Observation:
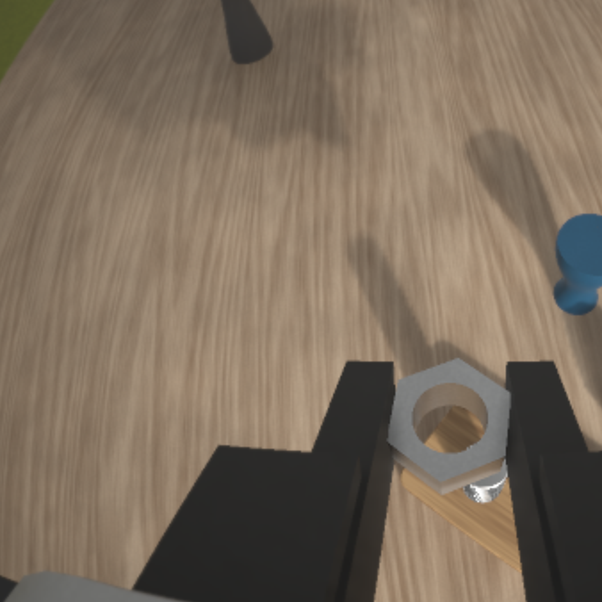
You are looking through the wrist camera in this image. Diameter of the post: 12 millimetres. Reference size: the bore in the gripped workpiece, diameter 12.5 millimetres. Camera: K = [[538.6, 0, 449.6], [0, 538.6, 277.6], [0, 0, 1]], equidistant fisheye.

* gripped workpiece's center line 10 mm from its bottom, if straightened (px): (447, 423)
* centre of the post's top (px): (485, 464)
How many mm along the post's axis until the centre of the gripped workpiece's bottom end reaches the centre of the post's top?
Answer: Unclear from nearly end-on: probably 26 to 40 mm. A look from the side would help.
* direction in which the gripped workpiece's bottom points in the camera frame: [0.00, 0.58, 0.82]
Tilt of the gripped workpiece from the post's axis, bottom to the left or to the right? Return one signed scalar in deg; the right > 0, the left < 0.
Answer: -2
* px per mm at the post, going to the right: 4.3
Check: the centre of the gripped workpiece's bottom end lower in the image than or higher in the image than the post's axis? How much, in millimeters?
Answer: higher, 0.4 mm
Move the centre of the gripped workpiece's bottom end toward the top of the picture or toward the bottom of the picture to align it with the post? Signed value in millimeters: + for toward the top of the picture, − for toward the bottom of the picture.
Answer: -0.4
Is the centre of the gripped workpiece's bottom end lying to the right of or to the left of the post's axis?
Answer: left
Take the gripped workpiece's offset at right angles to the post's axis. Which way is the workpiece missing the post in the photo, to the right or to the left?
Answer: It's missing it to the left.
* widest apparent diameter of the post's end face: 50 px
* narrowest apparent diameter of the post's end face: 48 px
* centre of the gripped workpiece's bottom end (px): (450, 436)
